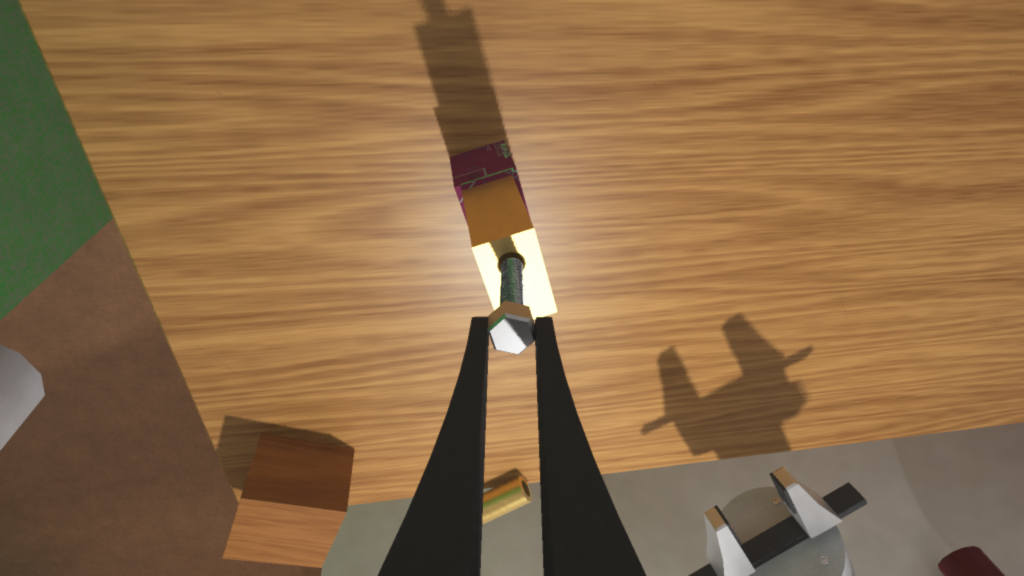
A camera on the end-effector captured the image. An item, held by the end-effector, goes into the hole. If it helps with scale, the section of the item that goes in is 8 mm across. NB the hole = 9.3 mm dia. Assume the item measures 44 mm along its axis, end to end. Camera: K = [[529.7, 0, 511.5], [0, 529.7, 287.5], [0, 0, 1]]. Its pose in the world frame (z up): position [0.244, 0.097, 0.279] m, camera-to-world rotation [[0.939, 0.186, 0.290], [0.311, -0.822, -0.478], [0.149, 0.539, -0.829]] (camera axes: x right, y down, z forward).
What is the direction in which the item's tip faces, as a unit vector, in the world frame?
[0.17, -0.04, -0.98]

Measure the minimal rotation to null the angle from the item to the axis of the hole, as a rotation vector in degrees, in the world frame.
[2, 10, 0]

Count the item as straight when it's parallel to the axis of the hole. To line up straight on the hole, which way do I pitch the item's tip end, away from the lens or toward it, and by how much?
Toward the lens, 7°

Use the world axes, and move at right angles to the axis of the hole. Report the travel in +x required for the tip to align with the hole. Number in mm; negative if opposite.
0
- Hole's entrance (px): [511, 264]
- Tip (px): [512, 267]
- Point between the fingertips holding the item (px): [511, 323]
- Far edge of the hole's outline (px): [514, 274]
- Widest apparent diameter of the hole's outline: 26 px
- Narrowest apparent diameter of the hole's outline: 22 px
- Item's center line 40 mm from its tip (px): [512, 327]
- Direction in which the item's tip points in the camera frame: [0.00, -0.47, 0.88]
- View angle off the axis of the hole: 32 degrees
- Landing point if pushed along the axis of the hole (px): [511, 264]
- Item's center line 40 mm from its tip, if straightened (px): [532, 336]
